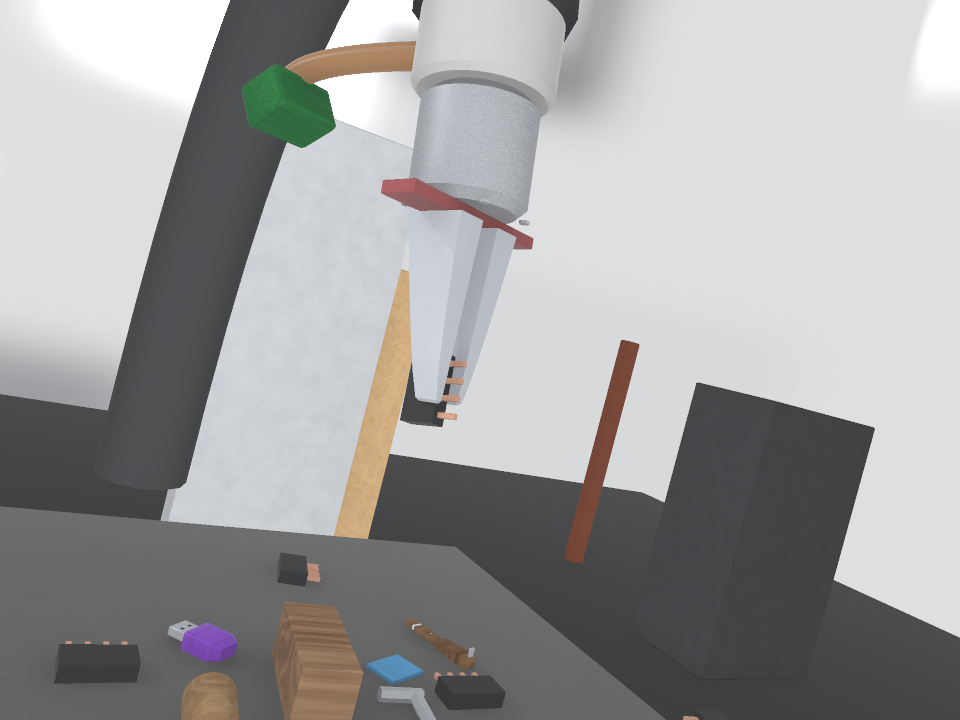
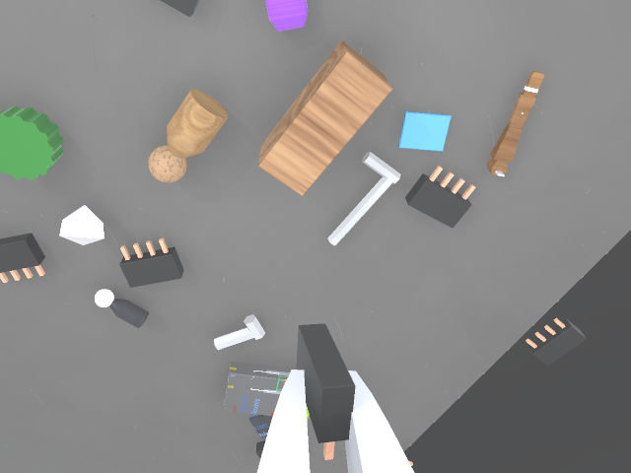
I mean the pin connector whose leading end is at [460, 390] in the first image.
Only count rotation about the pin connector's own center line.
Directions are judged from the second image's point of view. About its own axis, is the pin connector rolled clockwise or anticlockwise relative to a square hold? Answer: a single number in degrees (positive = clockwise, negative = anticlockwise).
-10
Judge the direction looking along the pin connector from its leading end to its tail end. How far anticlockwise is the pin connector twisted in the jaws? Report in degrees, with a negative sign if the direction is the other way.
-10
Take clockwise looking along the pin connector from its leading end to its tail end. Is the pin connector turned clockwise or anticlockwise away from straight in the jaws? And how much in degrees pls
10° clockwise
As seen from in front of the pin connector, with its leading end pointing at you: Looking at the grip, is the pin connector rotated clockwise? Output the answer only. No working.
Yes
